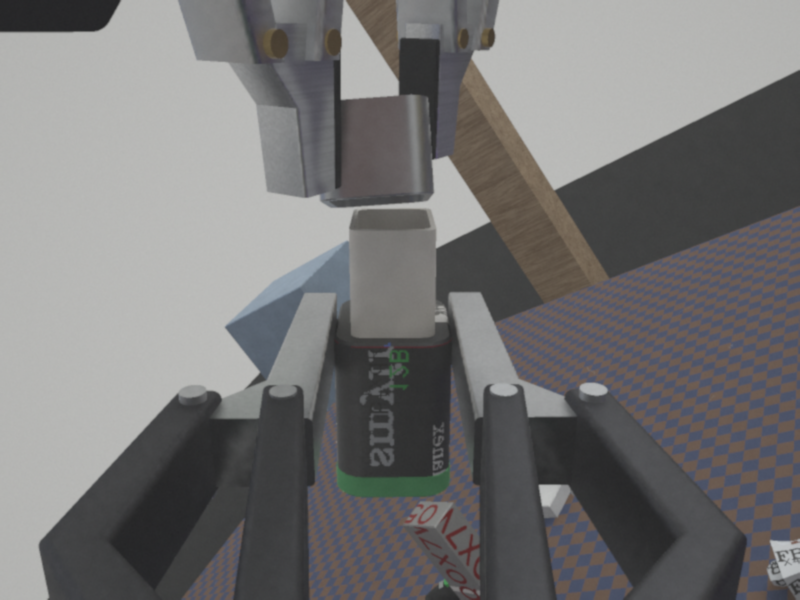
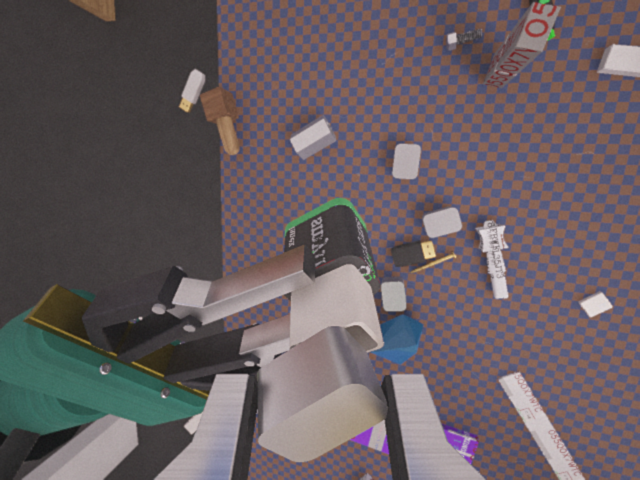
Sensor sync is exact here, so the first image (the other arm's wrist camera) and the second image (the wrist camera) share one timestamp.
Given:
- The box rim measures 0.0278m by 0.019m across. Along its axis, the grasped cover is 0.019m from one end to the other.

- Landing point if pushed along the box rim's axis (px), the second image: [313, 349]
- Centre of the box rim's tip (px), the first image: [392, 218]
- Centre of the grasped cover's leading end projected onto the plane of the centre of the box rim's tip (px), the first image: [378, 224]
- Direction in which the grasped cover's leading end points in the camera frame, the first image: [0.07, 0.99, 0.07]
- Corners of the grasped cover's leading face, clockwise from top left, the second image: [249, 373], [336, 319], [372, 356], [294, 402]
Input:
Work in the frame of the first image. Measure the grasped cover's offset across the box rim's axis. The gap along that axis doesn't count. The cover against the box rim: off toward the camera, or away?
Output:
toward the camera
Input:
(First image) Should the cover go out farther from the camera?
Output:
Yes
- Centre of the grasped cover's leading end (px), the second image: [313, 364]
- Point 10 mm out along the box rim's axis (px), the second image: [339, 377]
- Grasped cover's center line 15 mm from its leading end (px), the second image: [323, 410]
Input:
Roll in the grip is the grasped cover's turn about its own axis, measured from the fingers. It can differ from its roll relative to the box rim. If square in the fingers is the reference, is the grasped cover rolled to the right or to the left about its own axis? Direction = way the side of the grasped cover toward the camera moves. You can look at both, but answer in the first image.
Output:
Right
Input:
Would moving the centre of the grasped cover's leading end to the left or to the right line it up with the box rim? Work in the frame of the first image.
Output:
Right
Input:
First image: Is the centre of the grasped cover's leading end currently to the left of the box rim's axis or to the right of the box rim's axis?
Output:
Left
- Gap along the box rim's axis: 5 mm
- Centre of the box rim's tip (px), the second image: [336, 347]
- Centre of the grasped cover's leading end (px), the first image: [378, 201]
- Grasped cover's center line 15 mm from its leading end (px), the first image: [373, 132]
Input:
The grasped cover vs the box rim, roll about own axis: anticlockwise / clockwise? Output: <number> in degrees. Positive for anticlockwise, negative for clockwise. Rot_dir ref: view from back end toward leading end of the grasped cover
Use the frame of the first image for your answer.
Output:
0
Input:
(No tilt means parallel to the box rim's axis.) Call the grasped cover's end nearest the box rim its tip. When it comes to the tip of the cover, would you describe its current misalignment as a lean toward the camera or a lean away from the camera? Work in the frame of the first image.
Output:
Toward
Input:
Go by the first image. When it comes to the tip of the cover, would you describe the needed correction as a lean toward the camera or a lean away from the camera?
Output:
Away
